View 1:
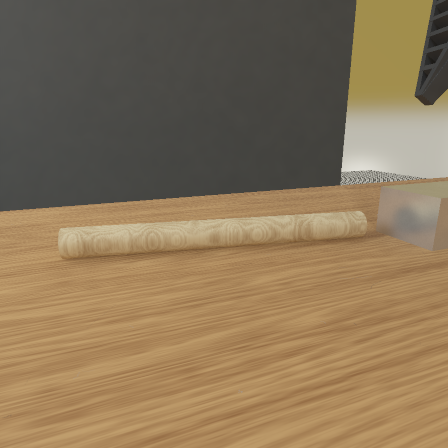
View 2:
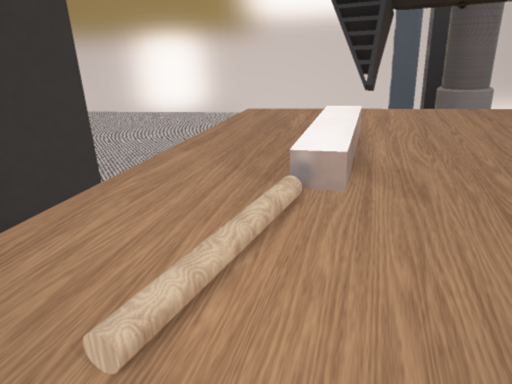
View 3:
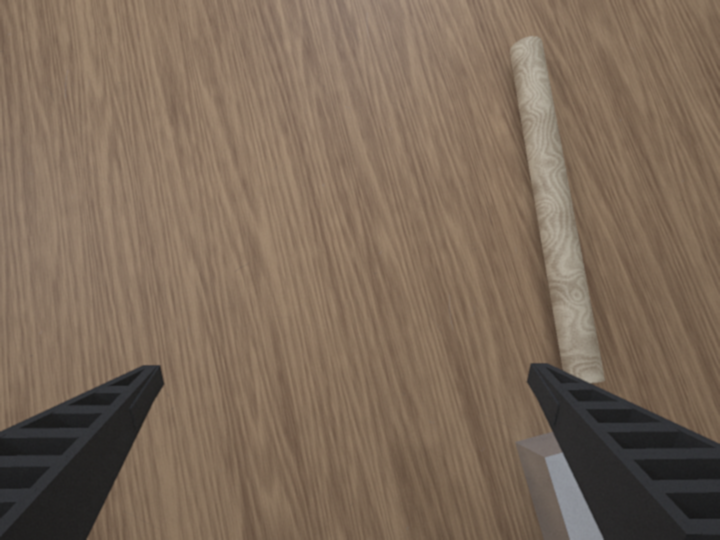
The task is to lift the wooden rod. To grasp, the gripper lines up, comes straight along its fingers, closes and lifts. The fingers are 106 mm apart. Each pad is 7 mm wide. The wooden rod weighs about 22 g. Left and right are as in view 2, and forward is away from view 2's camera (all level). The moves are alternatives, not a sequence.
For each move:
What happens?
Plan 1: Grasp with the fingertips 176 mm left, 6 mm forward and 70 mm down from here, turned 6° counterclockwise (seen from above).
A finger hits the wooden rod on the way in.
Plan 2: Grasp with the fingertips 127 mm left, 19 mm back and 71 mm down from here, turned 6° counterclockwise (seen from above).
It's held firmly, and lifts cleanly.
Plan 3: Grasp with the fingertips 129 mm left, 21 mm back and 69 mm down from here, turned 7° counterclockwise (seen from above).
It's held firmly, and lifts cleanly.
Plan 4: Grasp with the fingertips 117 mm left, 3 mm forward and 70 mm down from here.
It's held firmly, and lifts cleanly.
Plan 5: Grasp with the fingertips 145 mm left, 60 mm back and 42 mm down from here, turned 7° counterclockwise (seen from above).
The fingers miss it, and close on air.
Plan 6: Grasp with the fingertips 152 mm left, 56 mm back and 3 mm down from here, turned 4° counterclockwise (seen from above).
The fingers miss it, and close on air.
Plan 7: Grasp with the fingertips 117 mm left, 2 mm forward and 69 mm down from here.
It's held firmly, and lifts cleanly.
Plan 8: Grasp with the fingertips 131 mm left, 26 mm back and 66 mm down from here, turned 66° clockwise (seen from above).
It slips out as the fingers close.
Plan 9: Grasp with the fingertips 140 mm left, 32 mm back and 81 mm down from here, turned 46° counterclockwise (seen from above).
A finger hits the table on the way in.
